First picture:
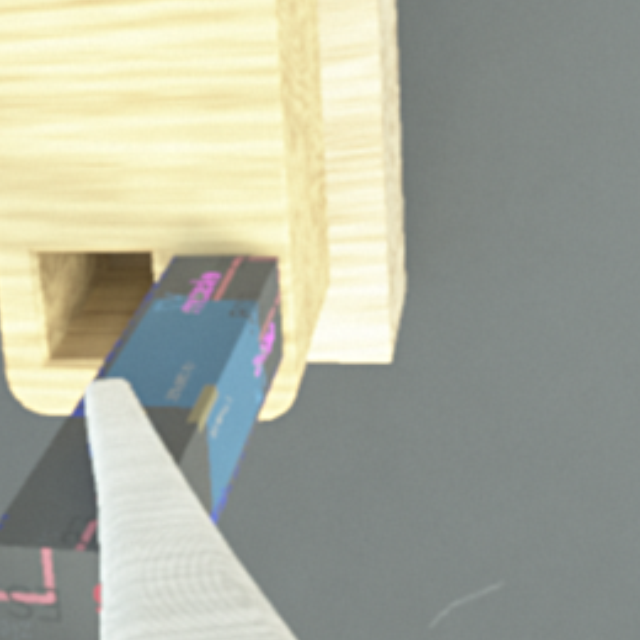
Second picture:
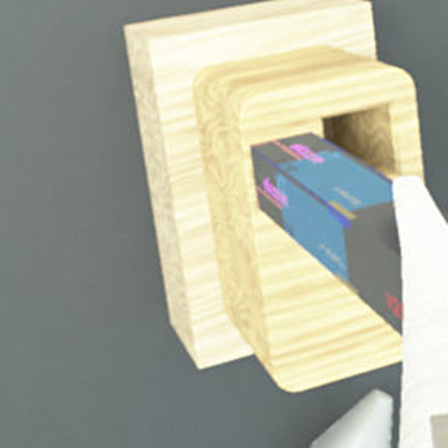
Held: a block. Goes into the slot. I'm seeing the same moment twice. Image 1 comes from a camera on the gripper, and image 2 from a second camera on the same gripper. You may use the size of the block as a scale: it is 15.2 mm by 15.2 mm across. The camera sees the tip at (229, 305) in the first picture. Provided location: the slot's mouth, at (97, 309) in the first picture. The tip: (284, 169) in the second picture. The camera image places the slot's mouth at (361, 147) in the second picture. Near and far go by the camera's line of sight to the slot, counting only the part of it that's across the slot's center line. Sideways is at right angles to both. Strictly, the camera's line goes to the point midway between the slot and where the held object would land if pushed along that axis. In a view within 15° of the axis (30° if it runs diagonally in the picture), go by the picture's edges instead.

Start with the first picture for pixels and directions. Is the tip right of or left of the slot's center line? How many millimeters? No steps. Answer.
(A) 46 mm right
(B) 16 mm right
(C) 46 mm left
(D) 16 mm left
B
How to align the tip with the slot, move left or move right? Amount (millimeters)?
16 mm left
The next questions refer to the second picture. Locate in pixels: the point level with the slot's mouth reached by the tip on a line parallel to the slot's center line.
(283, 169)
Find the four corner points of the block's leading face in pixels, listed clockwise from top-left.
(249, 144), (311, 131), (318, 193), (257, 207)
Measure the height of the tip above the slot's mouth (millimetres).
0
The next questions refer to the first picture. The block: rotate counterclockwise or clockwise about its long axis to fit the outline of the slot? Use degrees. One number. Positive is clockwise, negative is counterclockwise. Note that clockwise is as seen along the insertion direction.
0
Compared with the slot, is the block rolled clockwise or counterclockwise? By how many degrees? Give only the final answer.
0°
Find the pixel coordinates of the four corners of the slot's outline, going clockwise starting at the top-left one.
(35, 253), (151, 253), (160, 365), (46, 362)
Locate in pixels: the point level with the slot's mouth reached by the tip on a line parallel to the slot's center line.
(229, 304)
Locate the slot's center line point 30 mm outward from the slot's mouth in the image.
(44, 393)
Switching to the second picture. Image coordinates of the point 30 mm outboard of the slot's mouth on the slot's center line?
(417, 178)
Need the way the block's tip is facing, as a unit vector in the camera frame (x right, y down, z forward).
[-0.38, -0.18, 0.91]
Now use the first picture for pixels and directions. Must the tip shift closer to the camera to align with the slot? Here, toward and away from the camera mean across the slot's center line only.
No
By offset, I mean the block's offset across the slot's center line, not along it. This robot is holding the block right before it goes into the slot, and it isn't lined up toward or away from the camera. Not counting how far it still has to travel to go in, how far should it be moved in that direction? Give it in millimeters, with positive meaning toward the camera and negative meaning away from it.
-11 mm
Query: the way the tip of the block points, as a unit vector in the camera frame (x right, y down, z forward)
[0.32, -0.31, 0.90]
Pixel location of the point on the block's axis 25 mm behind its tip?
(194, 371)
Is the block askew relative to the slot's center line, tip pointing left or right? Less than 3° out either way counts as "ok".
ok
